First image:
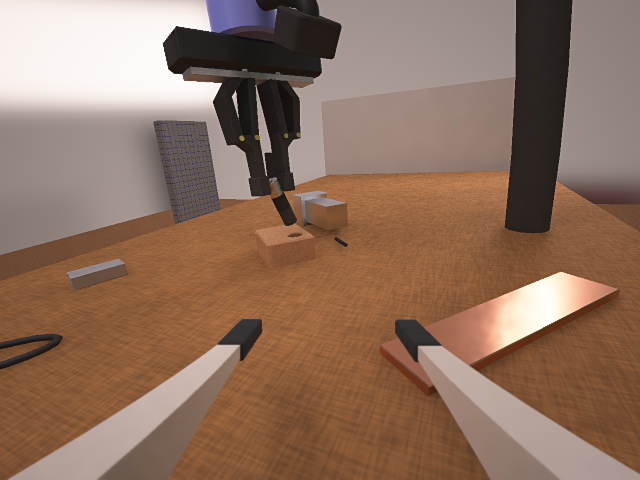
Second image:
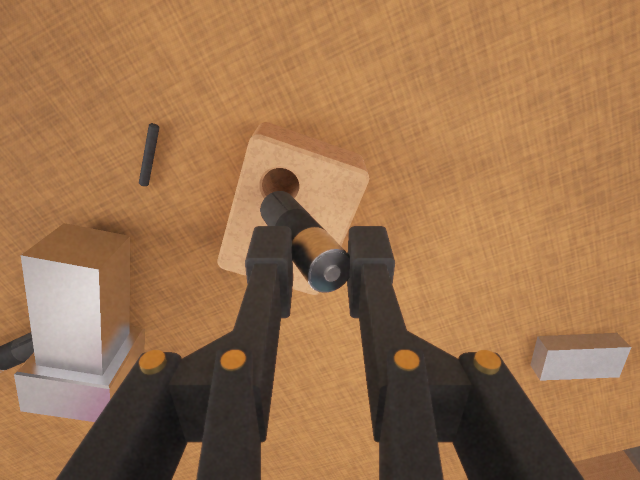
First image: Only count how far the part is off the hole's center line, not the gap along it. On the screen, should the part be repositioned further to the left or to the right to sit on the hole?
It should be repositioned further to the right.

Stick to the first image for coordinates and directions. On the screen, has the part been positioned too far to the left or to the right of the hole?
It has been positioned too far to the left.

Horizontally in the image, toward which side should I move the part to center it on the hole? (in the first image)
The right.

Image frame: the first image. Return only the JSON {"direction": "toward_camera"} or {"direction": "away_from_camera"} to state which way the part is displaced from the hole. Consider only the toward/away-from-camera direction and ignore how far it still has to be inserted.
{"direction": "away_from_camera"}

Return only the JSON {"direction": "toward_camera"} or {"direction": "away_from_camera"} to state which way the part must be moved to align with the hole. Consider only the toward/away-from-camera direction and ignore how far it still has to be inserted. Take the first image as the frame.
{"direction": "toward_camera"}

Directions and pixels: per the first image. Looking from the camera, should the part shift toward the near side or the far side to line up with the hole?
Near side

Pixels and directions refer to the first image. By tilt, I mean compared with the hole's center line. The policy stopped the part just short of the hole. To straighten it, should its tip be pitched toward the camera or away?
Its tip should be pitched toward the camera.

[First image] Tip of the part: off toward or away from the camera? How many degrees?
Away, 14°

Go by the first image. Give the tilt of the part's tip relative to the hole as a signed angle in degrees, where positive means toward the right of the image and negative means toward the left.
+19°

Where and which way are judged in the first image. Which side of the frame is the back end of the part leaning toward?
Left

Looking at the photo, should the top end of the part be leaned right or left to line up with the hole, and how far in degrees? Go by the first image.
Right, 19°
